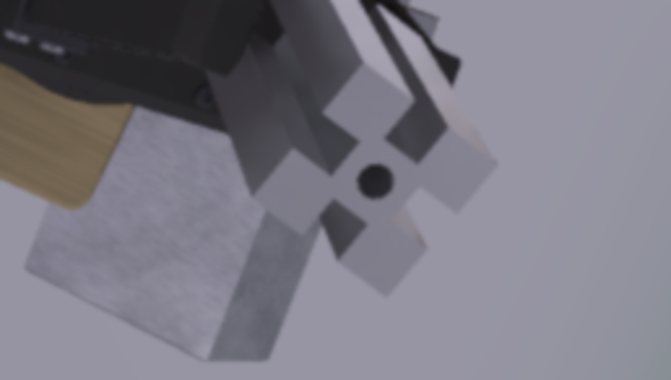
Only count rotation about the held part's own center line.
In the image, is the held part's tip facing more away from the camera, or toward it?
Toward

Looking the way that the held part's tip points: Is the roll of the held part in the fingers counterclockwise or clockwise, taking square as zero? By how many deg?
15.6° counterclockwise

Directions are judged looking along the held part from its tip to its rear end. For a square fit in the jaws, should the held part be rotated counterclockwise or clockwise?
Counterclockwise

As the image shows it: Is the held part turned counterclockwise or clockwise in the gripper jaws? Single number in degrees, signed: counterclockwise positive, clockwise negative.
-15.6

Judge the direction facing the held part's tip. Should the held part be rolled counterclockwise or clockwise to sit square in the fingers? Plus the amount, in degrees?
15.6° counterclockwise
